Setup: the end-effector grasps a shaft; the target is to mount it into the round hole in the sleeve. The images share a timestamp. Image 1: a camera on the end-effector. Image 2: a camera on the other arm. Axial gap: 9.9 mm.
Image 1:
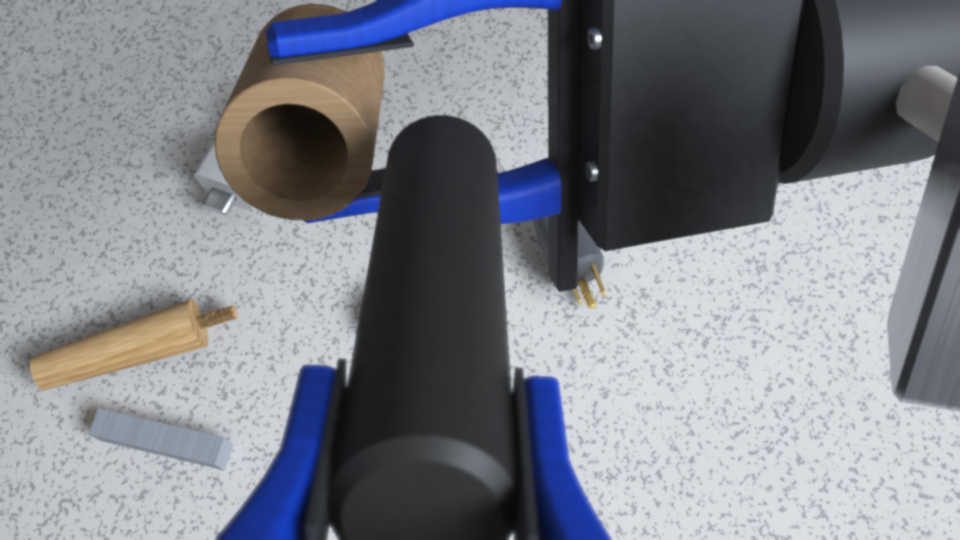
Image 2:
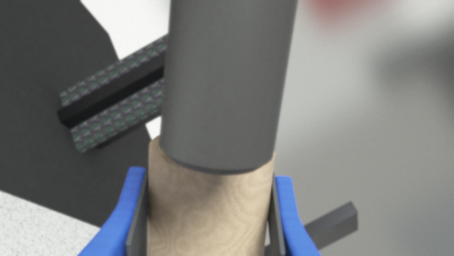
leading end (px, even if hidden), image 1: [442, 162]
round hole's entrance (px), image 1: [294, 153]
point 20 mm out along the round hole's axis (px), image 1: [281, 196]
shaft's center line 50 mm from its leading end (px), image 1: [435, 283]
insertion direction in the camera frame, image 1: [-0.03, -0.55, 0.84]
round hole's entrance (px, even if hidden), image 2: [212, 145]
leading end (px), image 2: [215, 156]
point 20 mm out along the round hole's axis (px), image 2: [217, 75]
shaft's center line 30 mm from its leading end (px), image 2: [233, 6]
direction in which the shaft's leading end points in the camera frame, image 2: [-0.12, 0.95, 0.29]
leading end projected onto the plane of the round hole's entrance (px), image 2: [212, 199]
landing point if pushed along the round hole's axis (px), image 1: [442, 142]

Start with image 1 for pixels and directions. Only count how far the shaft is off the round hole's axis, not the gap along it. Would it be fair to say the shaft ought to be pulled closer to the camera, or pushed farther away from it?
pushed

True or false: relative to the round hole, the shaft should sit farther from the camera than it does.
True

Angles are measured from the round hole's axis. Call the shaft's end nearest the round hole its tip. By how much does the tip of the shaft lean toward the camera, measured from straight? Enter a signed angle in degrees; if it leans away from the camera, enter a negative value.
-3°

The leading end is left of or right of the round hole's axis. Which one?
right

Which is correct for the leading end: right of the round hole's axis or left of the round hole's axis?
right

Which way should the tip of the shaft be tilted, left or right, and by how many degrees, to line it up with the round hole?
Left, 2 degrees

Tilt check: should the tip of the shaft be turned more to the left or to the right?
left
